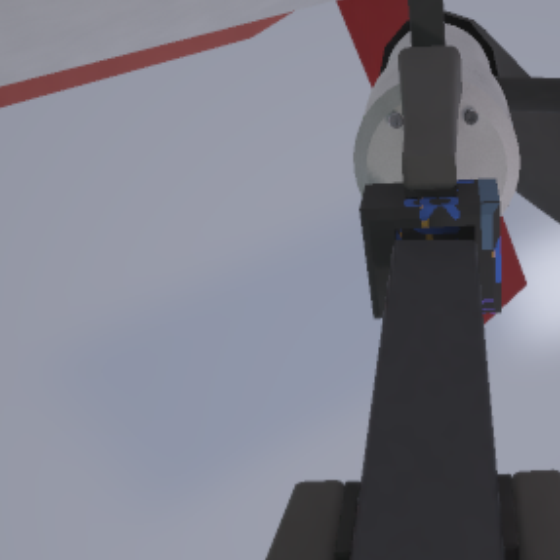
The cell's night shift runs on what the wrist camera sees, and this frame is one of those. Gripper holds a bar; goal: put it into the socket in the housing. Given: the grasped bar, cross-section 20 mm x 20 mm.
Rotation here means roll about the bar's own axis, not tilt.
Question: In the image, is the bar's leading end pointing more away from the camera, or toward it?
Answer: Away

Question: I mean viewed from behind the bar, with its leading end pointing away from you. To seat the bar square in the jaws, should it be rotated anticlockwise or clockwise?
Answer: Anticlockwise

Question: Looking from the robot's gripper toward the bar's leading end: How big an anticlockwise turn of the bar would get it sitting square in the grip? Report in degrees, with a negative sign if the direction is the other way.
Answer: 3.1
